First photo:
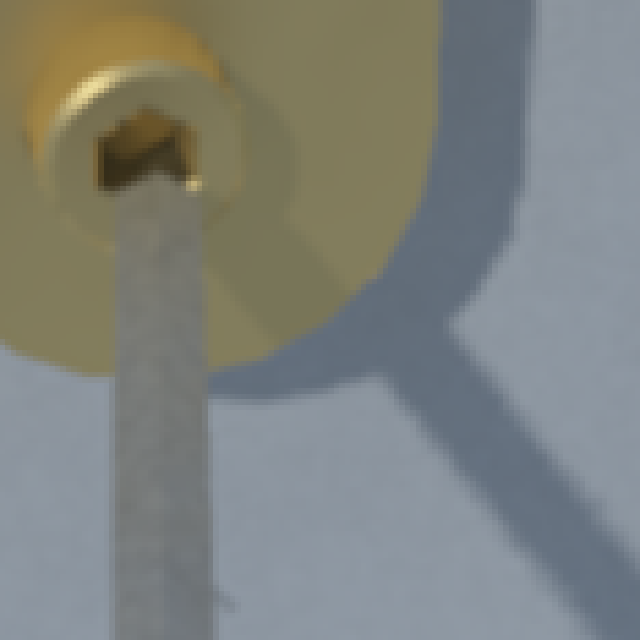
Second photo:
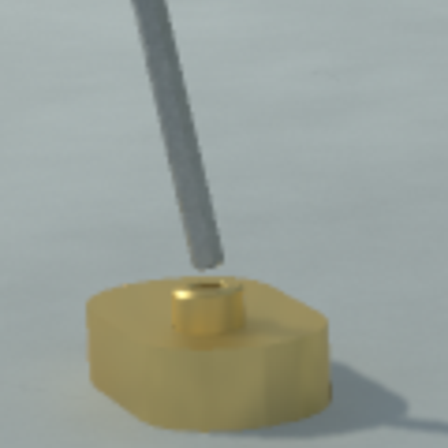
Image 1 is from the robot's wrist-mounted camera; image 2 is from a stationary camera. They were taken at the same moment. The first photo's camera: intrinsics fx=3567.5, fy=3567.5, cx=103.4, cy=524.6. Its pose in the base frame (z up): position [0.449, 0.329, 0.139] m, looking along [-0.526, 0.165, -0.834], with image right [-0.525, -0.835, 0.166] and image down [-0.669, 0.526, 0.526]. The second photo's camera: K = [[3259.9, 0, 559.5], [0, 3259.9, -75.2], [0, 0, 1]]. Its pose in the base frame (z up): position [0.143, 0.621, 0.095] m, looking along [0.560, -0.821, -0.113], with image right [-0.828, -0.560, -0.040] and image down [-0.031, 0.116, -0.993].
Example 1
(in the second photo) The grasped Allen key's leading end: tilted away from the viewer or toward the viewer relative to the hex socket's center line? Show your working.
If it were straight, the grasped Allen key would be seen about 78° from end-on
It's seen about 75° from end-on
Its back end leans 78 - 75 = 3° toward the viewer, so its leading end points away from the viewer
=> away

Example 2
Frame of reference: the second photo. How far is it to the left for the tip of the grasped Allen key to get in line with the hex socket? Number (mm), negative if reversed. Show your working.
Leading end at [209, 265], hex socket at [207, 285]
Gap along the axis ≈ 2.5 mm
Pushed straight in, it lands at [210, 287]
Its miss has a component of 2.3 px to the right
Scale that way ≈ 8.85 px/mm
Offset = 2.3 / 8.85 = 0.3 mm
=> 0.3

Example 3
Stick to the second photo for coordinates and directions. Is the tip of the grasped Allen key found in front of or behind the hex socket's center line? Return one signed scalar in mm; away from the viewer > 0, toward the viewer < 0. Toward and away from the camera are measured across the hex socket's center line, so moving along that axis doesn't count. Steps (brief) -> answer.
The second photo: leading end at [209, 265], hex socket at [207, 285]
The first photo: leading end at [158, 213], hex socket at [147, 162]
Let g be the gap along the axis, d the offset away from the second photo's camera, and s the offset to the right in the second photo
s ≈ 0.3 mm
In the second photo it looks 2.3 mm out along the axis: 0.98 g + 0.22 d = 2.3
In the first photo it looks 2.0 mm out along the axis: 0.47 g - 0.7 d + 0.53 s = 2.0
Solving: g = 2.6 mm, d = -0.9 mm
=> -0.9

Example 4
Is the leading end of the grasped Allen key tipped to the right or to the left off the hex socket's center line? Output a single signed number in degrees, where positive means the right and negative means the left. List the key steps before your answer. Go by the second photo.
Leading end at [209, 265]
30 mm back along its center line: [151, 12]
If it were straight, that would be at [195, 4]
The difference has a component of 44.1 px to the left
At about 8.98 px/mm, that's 44.1 / 8.98 = 4.9 mm
Its back end leans asin(4.9 / 30) = 9° that way, so its leading end points to the right
=> 9
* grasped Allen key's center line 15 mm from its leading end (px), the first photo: [160, 409]
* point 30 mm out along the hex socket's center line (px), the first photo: [310, 569]
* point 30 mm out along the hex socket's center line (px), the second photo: [193, 25]
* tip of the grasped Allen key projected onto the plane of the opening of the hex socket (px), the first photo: [146, 184]
